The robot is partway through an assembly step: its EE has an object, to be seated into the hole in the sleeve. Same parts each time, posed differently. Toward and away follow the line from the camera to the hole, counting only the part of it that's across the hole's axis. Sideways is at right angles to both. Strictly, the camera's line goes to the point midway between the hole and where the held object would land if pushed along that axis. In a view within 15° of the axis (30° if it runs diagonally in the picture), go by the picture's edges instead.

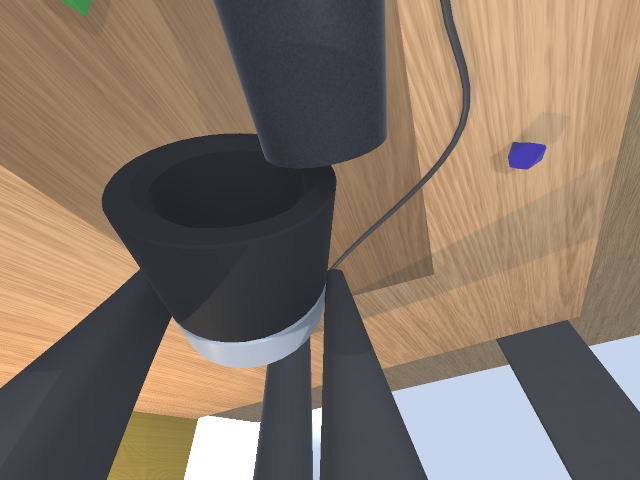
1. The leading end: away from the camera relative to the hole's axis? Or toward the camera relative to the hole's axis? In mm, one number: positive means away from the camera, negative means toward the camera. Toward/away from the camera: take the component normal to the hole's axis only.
+3.0

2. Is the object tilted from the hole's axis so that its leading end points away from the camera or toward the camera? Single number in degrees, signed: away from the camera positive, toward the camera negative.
-5.8
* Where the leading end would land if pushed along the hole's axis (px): (323, 163)

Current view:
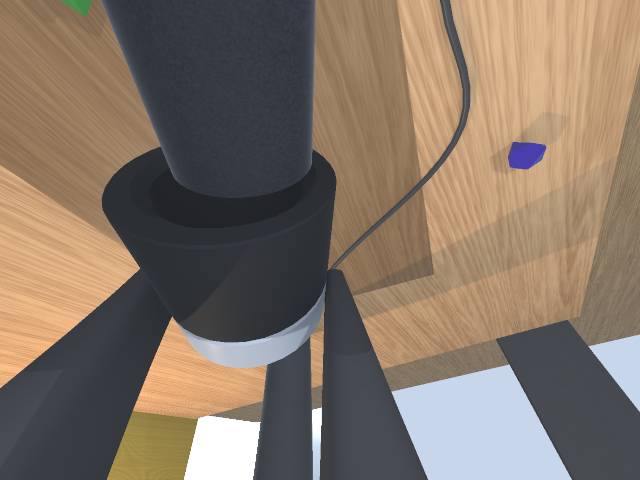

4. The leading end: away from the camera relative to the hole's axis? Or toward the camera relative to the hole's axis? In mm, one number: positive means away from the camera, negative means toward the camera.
-1.2

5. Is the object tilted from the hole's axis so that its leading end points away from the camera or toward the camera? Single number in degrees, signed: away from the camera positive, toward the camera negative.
+1.6
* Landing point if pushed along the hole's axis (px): (247, 173)

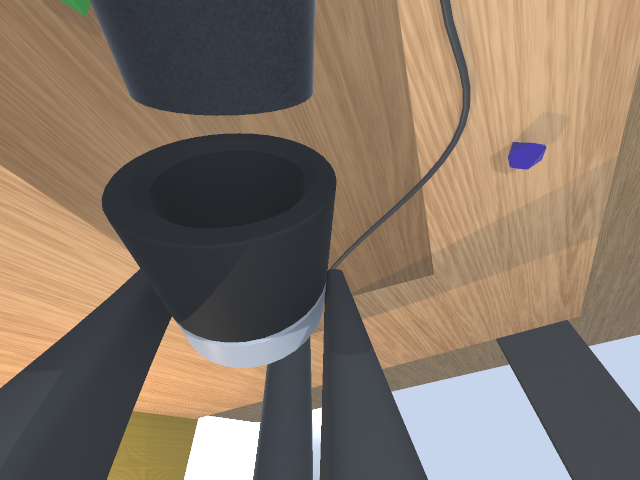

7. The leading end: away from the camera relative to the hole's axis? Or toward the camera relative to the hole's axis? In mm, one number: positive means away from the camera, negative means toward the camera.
-3.4

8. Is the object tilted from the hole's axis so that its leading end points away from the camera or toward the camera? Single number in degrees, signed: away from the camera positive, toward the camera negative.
+0.9
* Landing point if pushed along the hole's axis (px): (244, 179)

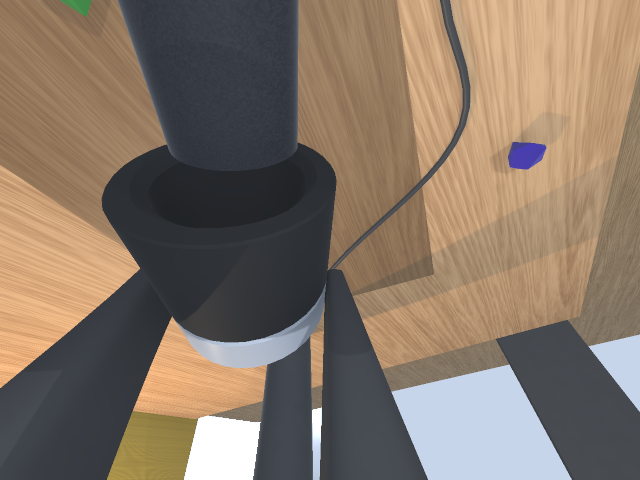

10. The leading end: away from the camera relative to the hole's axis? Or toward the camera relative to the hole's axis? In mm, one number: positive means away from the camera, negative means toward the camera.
+6.3

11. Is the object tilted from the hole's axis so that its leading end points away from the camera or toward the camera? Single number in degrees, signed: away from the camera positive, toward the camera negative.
-0.1
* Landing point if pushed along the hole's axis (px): (239, 157)

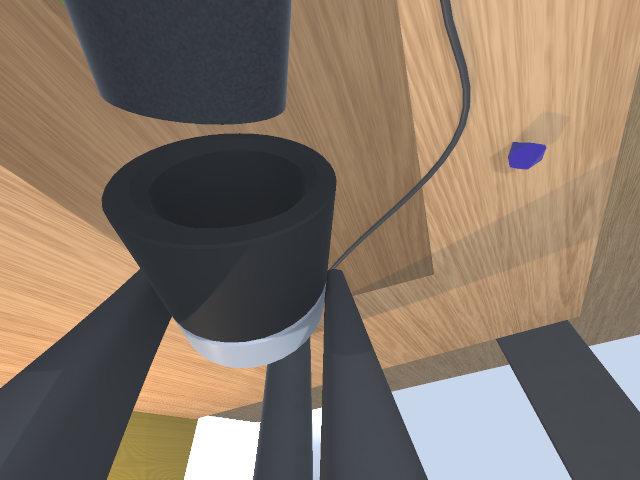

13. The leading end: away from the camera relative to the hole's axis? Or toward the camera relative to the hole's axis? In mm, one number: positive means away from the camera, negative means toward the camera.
-1.3
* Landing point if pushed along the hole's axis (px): (223, 176)

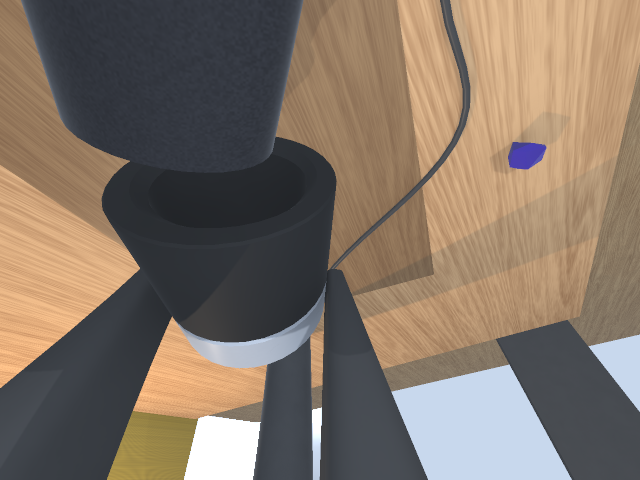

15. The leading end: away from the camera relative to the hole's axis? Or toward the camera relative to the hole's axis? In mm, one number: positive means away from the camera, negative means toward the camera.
-6.3
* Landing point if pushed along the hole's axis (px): (205, 193)
